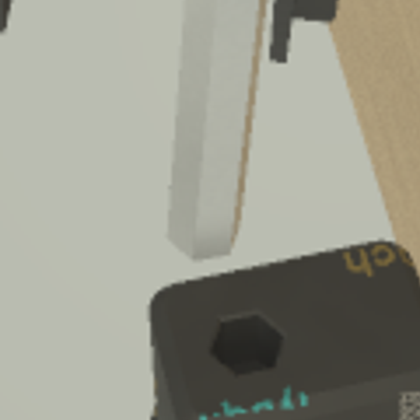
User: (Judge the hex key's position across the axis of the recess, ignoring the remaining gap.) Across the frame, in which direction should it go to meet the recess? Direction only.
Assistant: right

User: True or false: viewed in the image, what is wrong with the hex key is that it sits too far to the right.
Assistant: False

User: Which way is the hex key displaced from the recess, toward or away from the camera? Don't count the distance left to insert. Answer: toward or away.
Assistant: away

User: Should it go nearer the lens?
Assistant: Yes

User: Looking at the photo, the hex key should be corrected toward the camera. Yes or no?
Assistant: Yes

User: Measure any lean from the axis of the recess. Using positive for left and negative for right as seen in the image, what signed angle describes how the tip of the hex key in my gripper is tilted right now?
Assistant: 4°

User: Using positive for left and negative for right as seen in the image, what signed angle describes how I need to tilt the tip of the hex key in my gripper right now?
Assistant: -4°

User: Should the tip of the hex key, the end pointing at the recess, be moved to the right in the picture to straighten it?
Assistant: Yes
